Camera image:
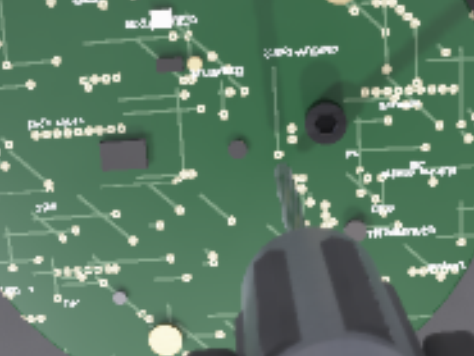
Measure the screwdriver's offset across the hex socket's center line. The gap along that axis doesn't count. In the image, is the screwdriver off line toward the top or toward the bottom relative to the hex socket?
Toward the bottom

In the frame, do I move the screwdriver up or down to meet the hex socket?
up

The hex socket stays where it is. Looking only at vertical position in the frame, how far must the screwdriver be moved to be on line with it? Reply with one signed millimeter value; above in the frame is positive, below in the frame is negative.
+9.6 mm

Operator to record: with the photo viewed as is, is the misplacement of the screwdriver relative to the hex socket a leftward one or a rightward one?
Leftward

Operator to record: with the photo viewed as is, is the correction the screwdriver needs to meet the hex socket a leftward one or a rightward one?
Rightward

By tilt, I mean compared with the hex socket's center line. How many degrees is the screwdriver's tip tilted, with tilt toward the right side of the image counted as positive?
-3°

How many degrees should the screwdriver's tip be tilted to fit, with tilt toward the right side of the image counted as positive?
3°

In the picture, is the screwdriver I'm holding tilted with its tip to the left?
Yes
